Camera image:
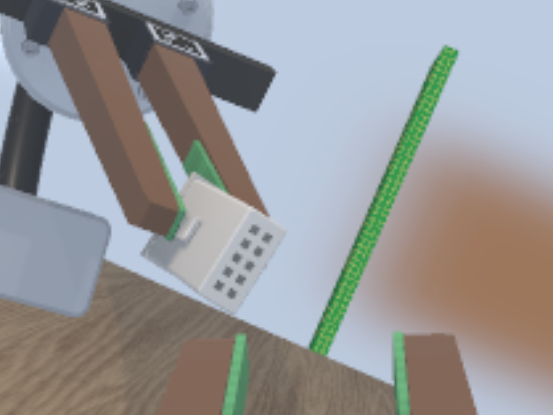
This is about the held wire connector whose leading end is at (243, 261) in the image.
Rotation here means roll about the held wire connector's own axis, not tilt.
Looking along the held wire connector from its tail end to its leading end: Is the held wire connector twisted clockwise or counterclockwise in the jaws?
counterclockwise
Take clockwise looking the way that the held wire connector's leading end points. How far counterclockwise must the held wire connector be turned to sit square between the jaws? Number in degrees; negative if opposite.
-13
